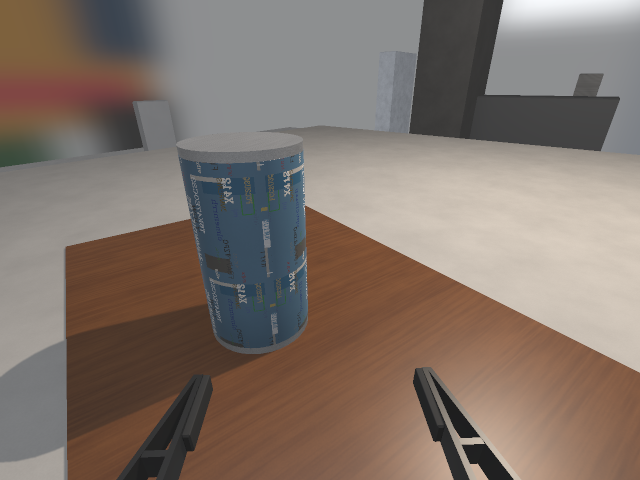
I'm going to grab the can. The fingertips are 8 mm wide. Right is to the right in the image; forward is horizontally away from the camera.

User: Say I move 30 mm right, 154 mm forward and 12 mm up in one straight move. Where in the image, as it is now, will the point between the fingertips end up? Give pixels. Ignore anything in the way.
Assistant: (356, 202)

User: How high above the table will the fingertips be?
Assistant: 67 mm

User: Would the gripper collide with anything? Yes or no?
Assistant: Yes
